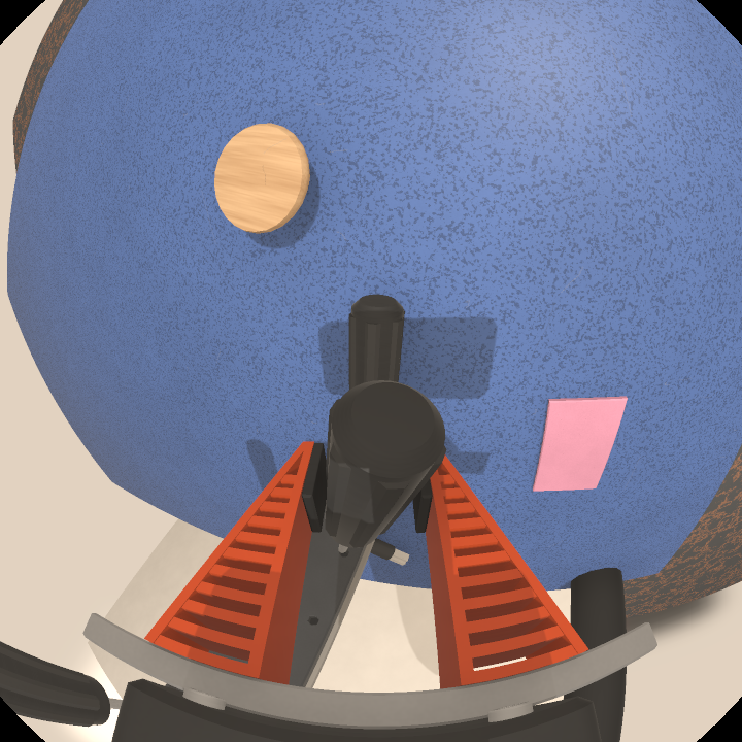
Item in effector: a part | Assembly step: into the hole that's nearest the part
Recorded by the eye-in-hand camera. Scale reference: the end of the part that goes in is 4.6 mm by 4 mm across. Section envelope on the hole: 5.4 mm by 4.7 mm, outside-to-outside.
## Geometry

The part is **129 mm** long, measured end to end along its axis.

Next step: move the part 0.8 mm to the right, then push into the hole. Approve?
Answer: No. Swing the part's back end 5° to the left and 14° away from the viewer, pivoting on its tip. Turn it 17° clockwise, as seen from its back end. Then make that move, and push it straight in.
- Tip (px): [342, 549]
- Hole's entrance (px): [344, 552]
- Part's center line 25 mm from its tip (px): [345, 541]
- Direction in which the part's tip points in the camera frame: [-0.15, 0.67, 0.72]
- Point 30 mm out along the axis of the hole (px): [341, 529]
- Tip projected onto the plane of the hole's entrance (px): [342, 553]
